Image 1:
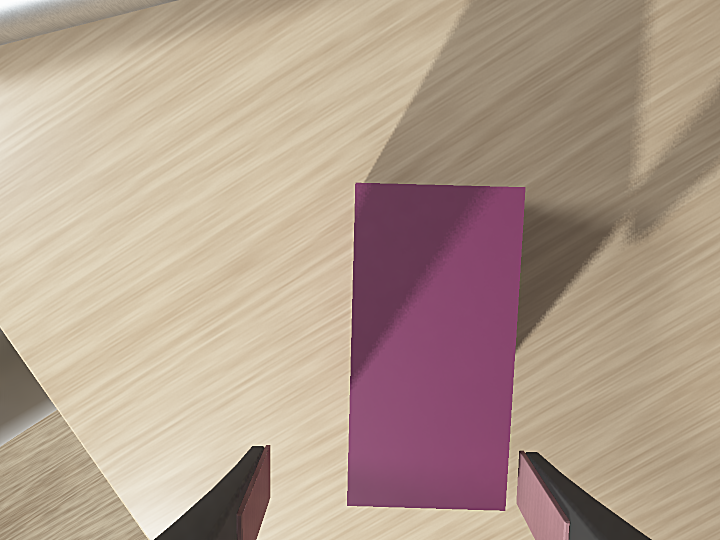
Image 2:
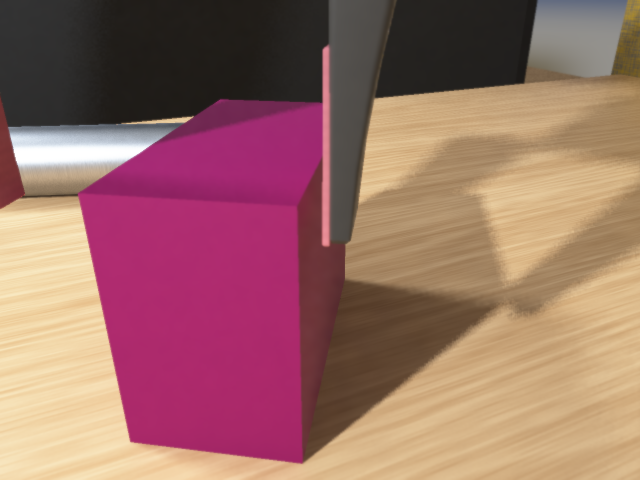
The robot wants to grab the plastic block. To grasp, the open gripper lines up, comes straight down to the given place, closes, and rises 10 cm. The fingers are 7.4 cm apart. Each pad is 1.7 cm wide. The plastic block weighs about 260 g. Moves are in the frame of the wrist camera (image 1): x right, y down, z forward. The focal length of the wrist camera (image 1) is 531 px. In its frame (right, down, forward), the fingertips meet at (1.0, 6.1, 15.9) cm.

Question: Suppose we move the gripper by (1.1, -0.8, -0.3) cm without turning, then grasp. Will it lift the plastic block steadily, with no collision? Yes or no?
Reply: Yes
